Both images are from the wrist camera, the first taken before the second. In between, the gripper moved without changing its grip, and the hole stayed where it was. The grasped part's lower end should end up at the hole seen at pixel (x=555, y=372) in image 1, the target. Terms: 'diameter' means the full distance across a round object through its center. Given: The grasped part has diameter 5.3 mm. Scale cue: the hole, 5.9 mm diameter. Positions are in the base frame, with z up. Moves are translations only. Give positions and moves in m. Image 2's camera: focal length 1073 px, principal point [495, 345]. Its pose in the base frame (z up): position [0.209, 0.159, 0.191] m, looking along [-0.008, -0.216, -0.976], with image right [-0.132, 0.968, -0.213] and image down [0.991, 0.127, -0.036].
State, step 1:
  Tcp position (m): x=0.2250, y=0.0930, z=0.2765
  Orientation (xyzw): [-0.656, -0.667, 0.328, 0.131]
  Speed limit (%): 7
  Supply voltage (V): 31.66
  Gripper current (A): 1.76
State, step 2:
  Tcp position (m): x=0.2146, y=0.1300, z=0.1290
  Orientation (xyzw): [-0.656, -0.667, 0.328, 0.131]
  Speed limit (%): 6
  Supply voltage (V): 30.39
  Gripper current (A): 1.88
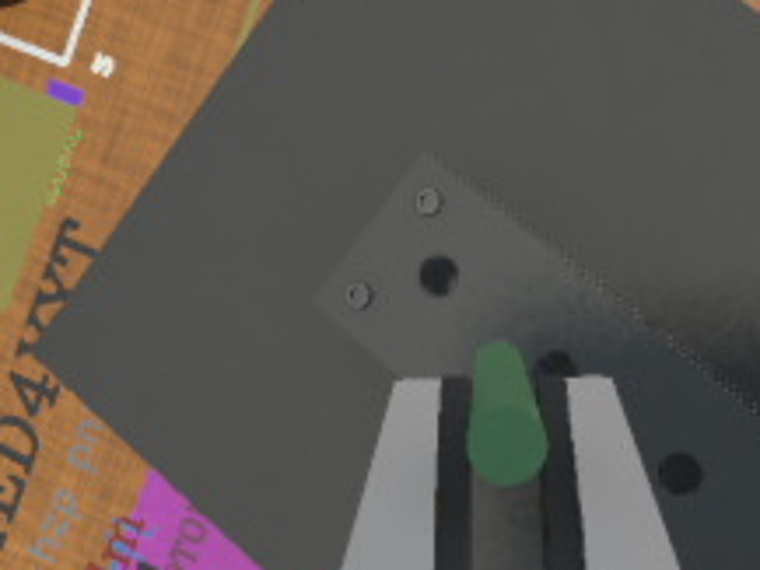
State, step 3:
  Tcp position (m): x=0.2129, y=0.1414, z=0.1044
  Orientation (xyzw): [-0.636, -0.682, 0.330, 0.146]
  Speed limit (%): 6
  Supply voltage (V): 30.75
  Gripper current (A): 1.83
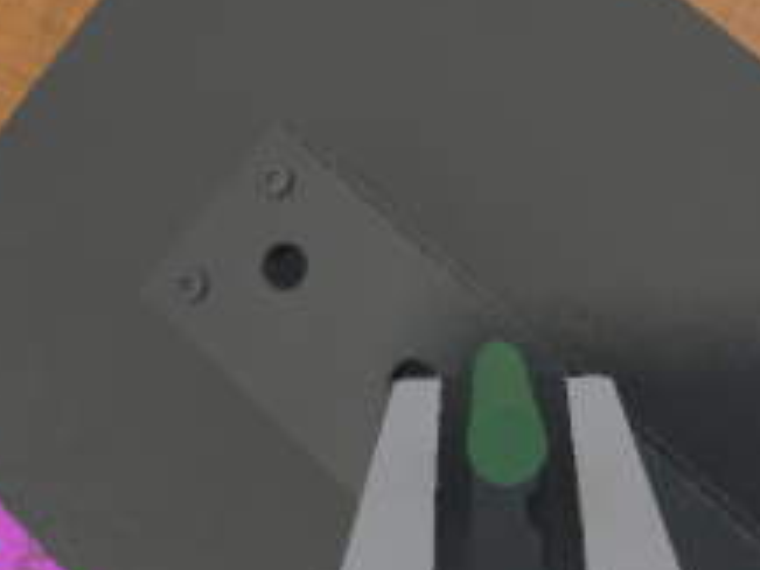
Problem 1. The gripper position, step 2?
x=0.2146, y=0.1300, z=0.1290

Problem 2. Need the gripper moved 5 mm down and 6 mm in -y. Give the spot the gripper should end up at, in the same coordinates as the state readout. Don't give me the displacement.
x=0.2129, y=0.1354, z=0.0994
